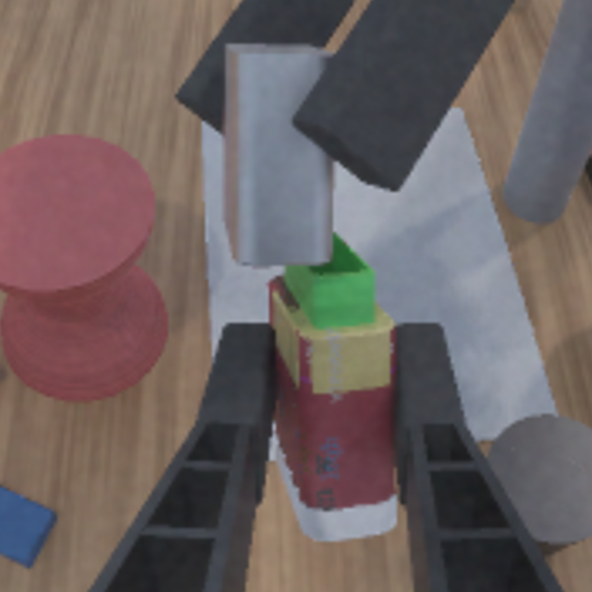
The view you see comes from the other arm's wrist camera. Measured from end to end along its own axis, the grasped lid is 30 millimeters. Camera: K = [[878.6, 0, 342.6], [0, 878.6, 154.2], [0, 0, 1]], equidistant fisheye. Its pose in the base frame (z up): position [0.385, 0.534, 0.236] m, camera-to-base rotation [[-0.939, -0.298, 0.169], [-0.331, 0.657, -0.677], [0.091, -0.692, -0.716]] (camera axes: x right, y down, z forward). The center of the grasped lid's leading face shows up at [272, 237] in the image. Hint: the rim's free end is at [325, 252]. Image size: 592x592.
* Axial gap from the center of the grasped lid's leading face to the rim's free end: 5 mm
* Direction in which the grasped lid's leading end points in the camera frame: [-0.03, 0.99, 0.16]
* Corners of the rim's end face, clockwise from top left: [281, 235], [335, 231], [377, 273], [313, 279]
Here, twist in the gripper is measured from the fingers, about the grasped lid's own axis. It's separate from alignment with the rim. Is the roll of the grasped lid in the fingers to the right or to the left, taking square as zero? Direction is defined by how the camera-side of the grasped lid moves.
Left
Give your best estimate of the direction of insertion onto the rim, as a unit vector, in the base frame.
[-0.29, 0.54, -0.79]
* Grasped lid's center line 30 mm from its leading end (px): [275, 49]
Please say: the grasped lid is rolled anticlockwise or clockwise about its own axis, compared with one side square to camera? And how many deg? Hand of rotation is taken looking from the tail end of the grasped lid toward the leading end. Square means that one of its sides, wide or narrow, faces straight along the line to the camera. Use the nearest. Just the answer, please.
Anticlockwise, 6 degrees
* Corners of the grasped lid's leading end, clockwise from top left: [222, 213], [303, 212], [336, 265], [234, 267]
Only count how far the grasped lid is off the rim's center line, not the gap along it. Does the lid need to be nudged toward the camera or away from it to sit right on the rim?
Away from it
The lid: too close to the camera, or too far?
Too close
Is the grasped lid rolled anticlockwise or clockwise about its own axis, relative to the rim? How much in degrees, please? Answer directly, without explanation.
Clockwise, 3 degrees
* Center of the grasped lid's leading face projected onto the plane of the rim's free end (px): [274, 267]
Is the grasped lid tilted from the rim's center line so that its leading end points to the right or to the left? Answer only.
Left
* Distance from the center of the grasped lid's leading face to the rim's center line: 12 mm
